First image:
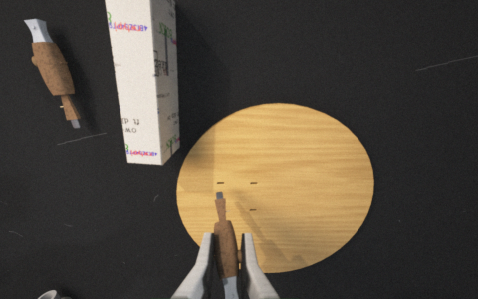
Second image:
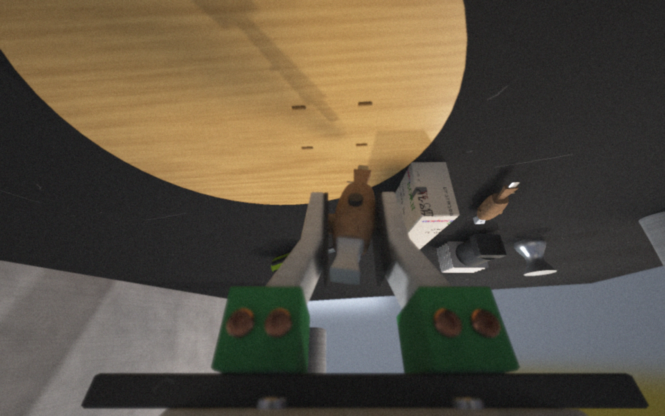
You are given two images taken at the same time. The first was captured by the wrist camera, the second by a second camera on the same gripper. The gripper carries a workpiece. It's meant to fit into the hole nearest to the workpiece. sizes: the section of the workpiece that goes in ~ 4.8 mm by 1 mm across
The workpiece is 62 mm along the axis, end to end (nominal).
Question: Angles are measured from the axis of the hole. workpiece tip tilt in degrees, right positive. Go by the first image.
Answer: -16
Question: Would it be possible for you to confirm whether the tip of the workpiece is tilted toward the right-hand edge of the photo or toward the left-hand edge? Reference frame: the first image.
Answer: It is tilted toward the left-hand edge.
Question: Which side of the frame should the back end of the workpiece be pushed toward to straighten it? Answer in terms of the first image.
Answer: Left
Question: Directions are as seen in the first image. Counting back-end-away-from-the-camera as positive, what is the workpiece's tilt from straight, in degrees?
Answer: 26 degrees
